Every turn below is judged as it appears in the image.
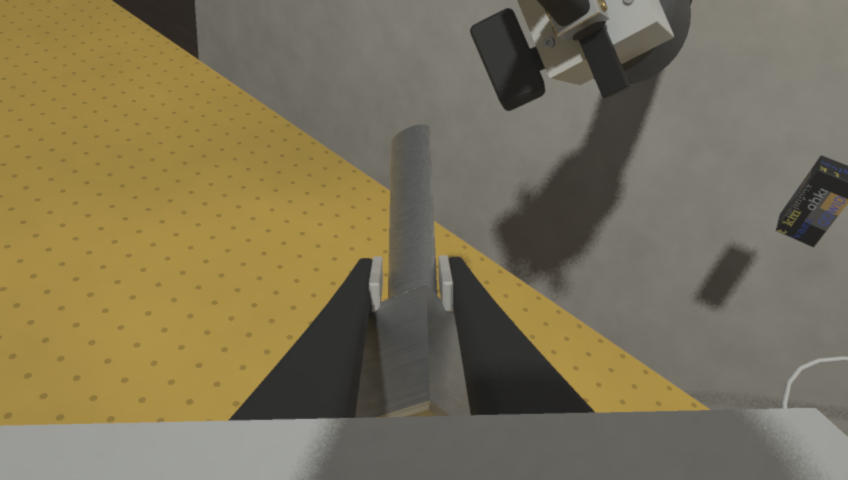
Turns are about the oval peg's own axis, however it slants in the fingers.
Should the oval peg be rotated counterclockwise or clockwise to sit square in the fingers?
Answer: Clockwise
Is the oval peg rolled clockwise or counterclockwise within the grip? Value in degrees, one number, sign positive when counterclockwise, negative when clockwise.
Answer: 32
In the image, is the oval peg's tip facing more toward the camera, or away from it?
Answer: Away
